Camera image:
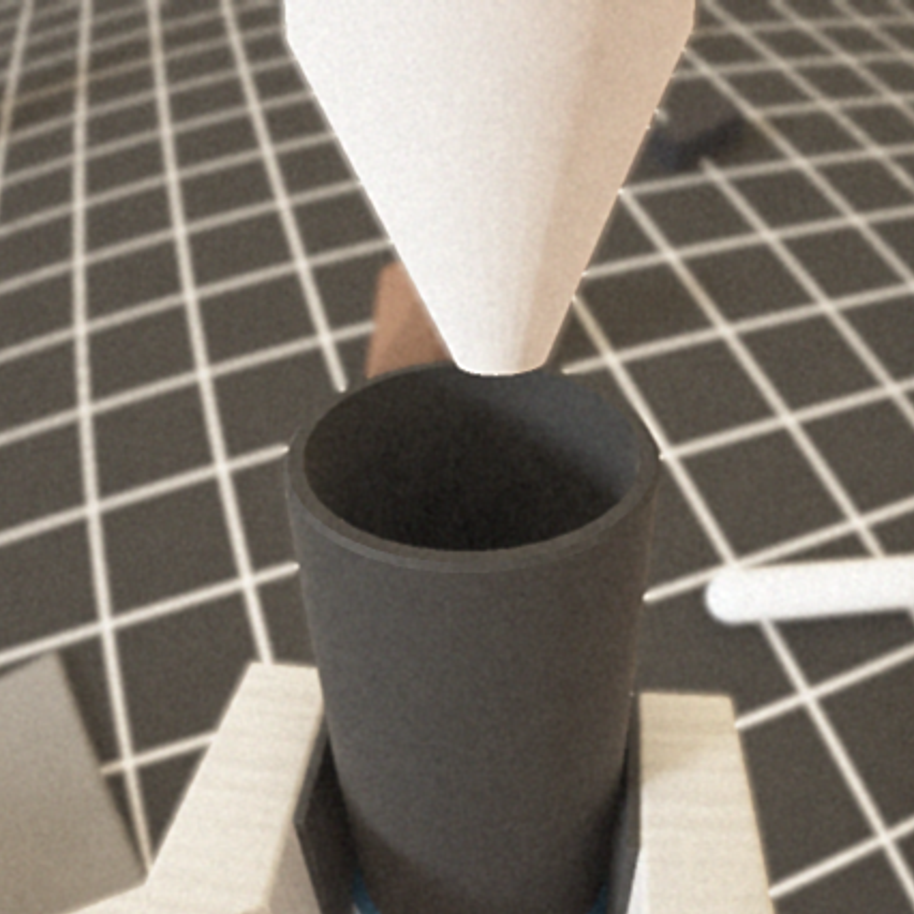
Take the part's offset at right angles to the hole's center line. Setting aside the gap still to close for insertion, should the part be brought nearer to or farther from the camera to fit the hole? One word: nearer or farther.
farther
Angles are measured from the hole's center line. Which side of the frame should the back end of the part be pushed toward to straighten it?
Right
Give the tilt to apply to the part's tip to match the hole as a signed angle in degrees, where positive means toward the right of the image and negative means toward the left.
-2°
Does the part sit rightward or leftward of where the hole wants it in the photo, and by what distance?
Rightward, 1.8 mm
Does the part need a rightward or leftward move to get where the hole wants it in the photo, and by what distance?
Leftward, 1.8 mm
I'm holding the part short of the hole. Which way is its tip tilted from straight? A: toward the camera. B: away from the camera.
A
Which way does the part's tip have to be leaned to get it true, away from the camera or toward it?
Away
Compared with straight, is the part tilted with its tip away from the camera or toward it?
It's tilted with its tip toward the camera.
